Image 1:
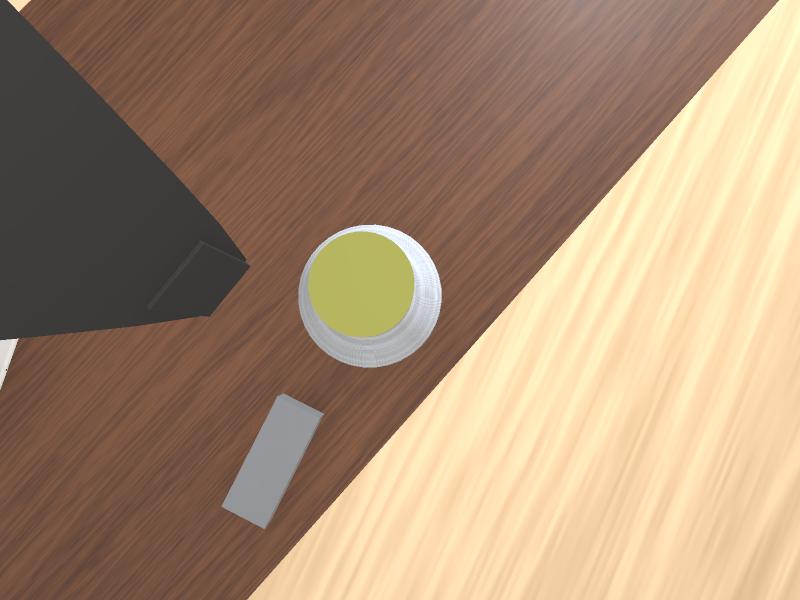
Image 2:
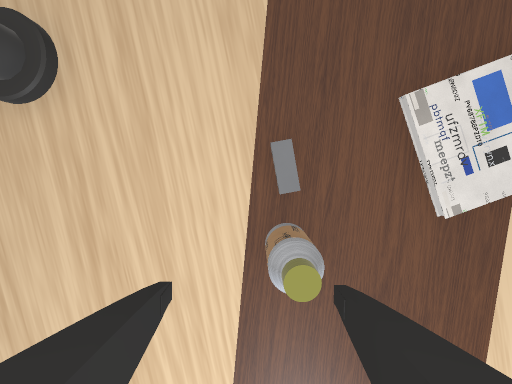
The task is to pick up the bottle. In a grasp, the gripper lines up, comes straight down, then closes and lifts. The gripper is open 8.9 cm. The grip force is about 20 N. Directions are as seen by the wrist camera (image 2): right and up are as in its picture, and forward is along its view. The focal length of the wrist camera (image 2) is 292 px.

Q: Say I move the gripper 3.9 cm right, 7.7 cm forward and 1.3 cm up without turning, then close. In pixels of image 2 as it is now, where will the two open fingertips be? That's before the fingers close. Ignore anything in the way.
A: [246, 242] and [356, 245]

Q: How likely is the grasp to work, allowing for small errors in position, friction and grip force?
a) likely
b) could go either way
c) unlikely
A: c

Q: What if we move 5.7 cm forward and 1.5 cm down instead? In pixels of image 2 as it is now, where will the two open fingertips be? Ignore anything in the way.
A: [194, 284] and [313, 286]

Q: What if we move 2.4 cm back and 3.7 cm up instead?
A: [157, 228] and [347, 232]
